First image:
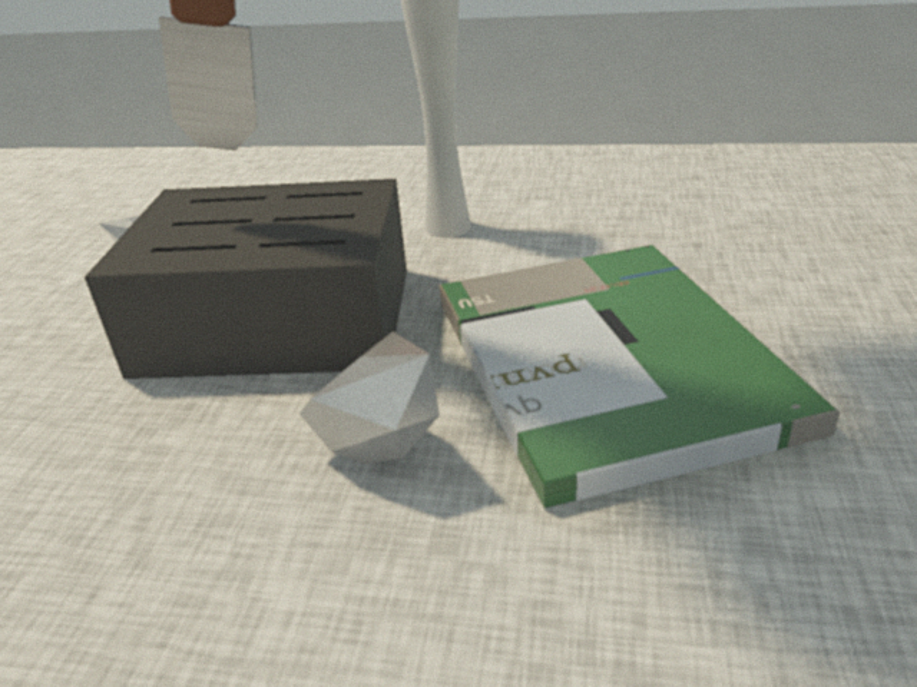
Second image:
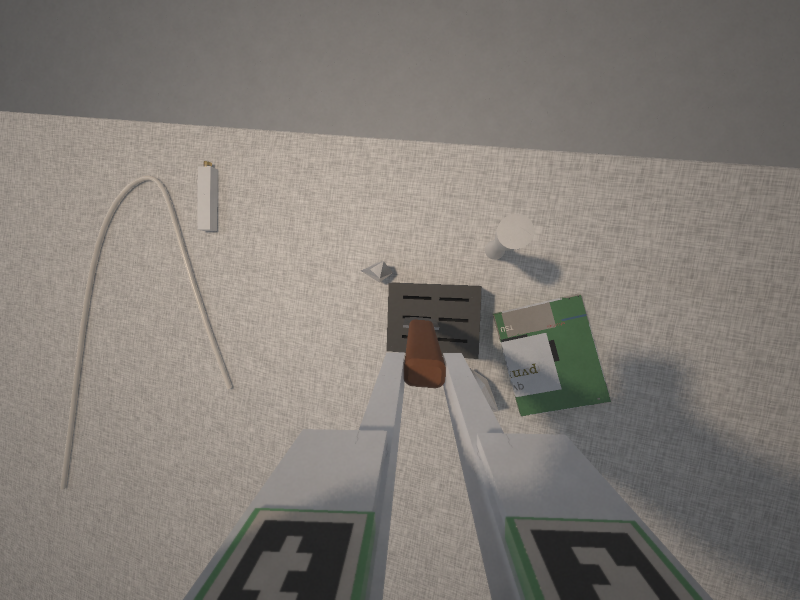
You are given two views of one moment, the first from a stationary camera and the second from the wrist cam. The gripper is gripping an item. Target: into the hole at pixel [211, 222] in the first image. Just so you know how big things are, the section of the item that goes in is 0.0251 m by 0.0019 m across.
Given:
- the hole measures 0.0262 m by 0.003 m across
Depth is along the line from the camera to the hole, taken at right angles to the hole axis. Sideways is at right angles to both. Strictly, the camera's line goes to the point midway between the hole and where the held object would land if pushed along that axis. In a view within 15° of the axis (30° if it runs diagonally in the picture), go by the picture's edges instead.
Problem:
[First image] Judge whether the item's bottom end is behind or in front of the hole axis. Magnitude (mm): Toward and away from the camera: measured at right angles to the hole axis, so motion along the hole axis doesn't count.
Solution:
0.3 mm behind
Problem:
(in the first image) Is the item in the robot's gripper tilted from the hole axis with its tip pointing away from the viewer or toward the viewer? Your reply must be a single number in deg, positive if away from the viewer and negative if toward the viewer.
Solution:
6
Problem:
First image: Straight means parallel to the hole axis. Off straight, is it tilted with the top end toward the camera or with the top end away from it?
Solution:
Top toward
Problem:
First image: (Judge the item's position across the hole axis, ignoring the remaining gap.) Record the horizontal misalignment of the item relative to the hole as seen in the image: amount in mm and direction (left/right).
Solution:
7.3 mm right
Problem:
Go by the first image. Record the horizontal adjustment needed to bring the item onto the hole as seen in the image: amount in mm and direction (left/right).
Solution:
7.3 mm left
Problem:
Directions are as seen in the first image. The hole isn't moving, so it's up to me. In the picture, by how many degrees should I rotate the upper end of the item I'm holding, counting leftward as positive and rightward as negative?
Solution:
7°
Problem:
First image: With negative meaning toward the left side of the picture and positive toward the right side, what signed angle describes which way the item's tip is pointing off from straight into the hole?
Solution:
-7°
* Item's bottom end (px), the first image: [217, 148]
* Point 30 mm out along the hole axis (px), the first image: [187, 130]
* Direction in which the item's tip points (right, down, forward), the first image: [-0.09, 0.80, 0.59]
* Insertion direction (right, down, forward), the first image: [0.06, 0.83, 0.55]
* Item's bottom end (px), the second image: [420, 318]
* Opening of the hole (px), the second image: [416, 317]
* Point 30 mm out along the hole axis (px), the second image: [410, 322]
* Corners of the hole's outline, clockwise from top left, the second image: [402, 315], [430, 316], [430, 320], [402, 318]
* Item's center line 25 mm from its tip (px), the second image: [420, 324]
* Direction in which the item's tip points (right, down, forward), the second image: [0.04, -0.08, 1.00]
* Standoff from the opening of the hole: 23.0 mm
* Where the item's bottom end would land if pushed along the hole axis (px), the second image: [423, 314]
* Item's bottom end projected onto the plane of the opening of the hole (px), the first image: [234, 217]
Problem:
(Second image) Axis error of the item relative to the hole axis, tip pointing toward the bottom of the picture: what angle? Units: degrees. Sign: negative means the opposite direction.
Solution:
-3
